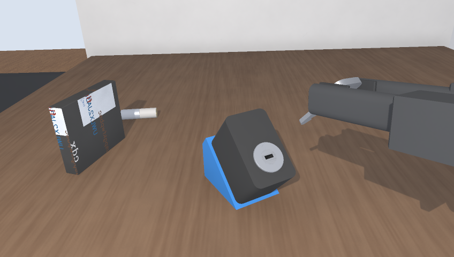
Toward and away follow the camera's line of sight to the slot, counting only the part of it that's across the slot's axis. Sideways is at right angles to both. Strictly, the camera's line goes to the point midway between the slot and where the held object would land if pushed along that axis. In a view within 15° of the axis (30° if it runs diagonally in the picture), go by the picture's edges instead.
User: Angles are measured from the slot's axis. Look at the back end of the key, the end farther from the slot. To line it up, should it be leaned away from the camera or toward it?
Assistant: Toward it

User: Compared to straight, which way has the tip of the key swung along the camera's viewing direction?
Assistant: Toward the camera

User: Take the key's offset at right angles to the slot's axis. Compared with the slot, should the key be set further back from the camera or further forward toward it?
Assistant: Further back

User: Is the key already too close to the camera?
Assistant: Yes
